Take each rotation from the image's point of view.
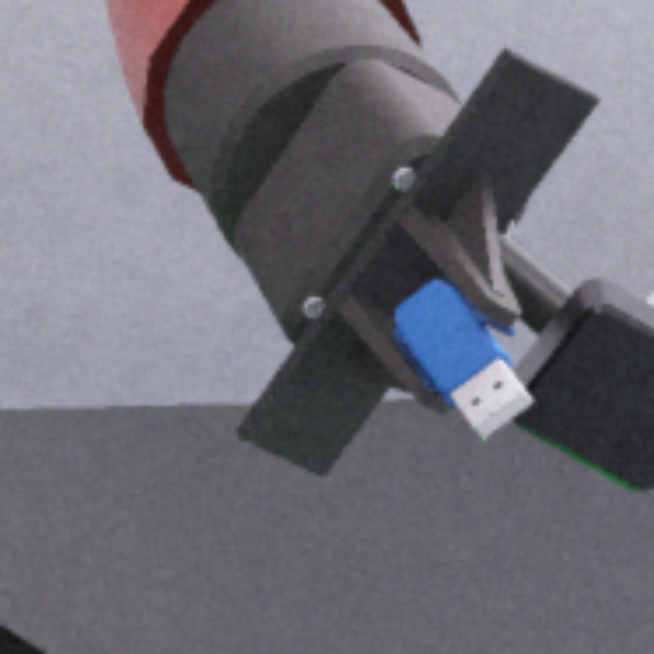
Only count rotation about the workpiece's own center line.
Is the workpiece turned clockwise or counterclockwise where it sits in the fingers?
clockwise
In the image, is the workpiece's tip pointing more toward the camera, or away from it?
toward
